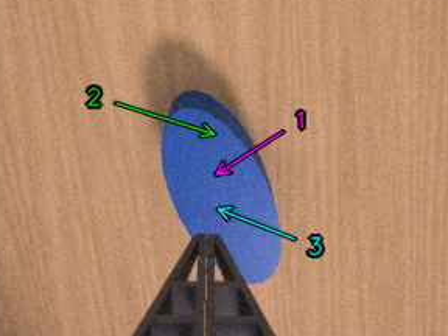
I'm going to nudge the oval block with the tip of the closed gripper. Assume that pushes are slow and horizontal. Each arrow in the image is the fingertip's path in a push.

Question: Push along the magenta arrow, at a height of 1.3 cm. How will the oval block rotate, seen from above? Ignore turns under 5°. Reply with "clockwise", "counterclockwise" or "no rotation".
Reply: counterclockwise
